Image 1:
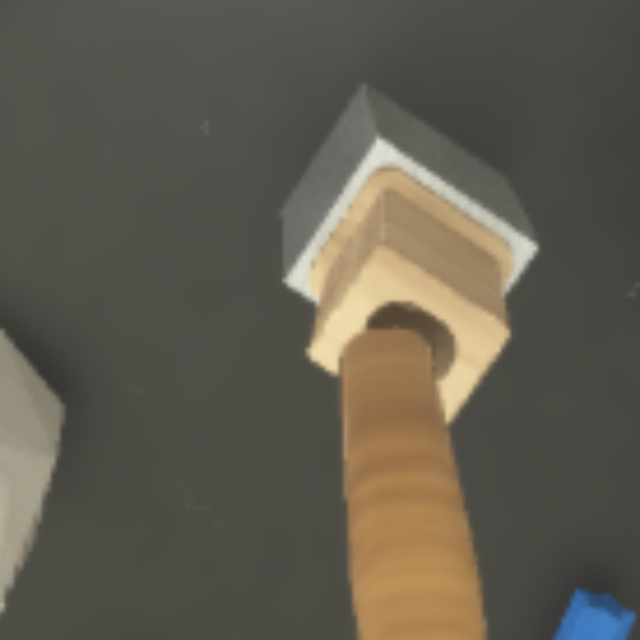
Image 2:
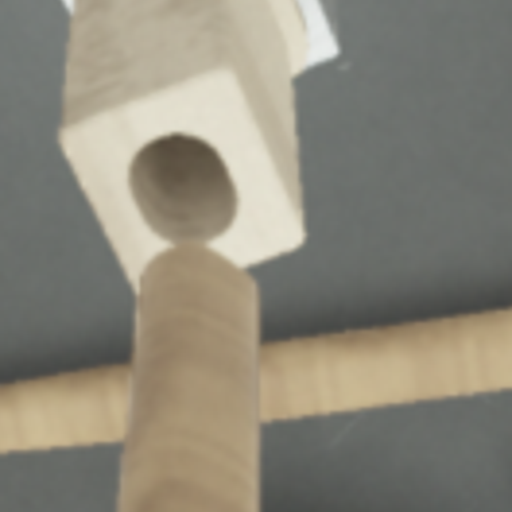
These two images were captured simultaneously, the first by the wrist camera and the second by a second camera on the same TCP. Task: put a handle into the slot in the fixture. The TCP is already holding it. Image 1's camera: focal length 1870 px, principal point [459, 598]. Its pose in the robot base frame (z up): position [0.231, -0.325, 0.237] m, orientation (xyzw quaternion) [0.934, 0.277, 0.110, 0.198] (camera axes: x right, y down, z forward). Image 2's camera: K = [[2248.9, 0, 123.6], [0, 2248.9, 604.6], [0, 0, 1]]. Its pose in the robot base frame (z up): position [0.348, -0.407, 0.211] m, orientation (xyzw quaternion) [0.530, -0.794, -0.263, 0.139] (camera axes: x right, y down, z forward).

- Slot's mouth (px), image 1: [409, 343]
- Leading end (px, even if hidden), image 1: [384, 351]
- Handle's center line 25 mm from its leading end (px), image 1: [395, 429]
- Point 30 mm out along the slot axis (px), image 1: [407, 424]
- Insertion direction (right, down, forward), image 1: [-0.02, -0.38, 0.92]
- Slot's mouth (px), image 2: [183, 190]
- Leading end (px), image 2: [200, 270]
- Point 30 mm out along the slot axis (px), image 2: [183, 392]
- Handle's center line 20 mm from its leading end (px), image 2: [194, 395]
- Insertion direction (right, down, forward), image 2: [0.02, -0.63, 0.77]
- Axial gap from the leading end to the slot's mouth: 8.5 mm
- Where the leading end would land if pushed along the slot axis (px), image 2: [200, 217]
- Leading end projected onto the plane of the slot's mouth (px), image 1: [386, 331]
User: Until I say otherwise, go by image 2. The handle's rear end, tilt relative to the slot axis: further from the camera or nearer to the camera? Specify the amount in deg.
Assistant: 4 degrees nearer
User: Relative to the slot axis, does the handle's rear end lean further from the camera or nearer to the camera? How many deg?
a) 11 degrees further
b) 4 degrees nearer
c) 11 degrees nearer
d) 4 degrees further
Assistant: b
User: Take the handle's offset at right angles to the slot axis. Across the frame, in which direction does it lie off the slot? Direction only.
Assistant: right
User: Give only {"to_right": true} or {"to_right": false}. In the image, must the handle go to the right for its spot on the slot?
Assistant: {"to_right": false}
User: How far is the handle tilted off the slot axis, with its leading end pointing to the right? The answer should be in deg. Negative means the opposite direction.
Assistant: 2
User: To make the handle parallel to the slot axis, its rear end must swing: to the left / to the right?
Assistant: Right
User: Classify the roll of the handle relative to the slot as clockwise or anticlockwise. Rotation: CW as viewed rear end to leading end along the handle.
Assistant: Anticlockwise
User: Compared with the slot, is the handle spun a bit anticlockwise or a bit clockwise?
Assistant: anticlockwise
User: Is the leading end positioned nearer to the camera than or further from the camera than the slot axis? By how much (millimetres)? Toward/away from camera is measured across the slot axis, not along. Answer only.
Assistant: 2.6 mm further
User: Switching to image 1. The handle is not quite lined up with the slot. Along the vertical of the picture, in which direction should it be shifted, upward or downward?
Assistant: Downward
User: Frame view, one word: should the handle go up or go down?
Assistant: down
